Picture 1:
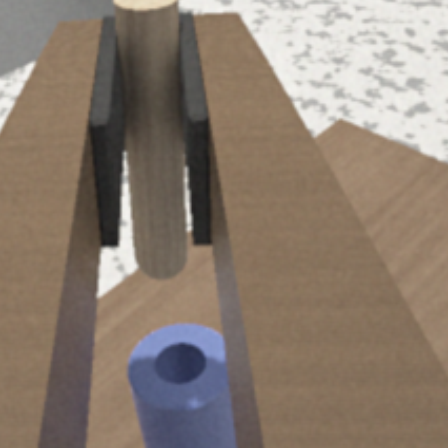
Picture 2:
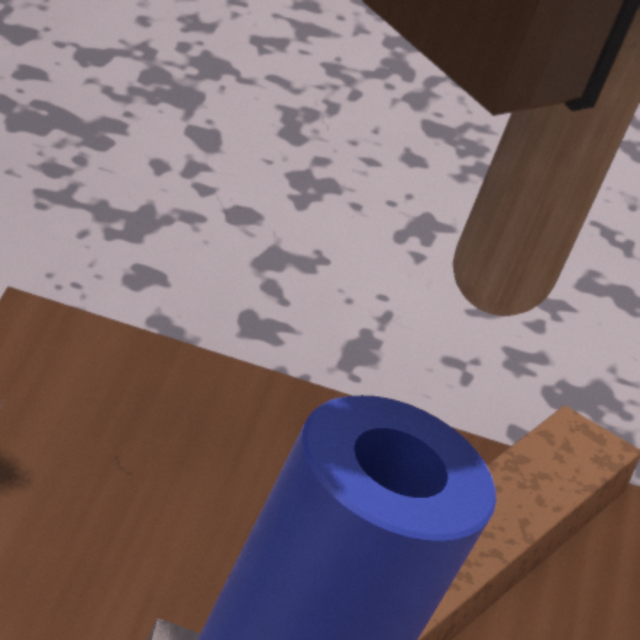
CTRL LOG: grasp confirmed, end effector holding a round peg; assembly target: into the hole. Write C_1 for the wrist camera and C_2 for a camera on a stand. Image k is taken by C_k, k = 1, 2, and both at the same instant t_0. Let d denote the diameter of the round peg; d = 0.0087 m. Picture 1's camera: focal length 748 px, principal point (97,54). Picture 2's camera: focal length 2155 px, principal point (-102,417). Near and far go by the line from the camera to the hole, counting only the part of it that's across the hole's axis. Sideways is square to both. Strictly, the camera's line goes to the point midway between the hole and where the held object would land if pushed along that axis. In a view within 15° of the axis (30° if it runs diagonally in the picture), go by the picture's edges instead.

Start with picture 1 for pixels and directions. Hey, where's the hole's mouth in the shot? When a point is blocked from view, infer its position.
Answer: (180,362)
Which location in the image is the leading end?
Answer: (162,273)
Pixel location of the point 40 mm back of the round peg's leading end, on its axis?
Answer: (148,44)
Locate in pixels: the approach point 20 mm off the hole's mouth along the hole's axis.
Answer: (161,270)
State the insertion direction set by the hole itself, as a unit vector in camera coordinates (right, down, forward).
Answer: [0.19, 0.90, 0.39]
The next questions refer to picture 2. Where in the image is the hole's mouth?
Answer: (401,462)
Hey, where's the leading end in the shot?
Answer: (489,301)
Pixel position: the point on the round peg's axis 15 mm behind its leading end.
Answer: (550,163)
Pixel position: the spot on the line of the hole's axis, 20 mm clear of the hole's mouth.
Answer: (491,296)
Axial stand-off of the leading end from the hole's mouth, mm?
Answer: 19.4 mm
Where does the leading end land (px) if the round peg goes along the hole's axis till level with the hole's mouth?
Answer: (401,463)
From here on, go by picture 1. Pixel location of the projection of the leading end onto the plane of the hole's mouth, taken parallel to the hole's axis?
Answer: (180,362)
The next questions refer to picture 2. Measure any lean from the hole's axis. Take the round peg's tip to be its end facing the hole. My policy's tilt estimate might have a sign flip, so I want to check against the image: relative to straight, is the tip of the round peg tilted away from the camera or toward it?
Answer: The tip is tilted away from the camera.
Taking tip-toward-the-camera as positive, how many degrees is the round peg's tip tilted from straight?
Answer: -5 degrees
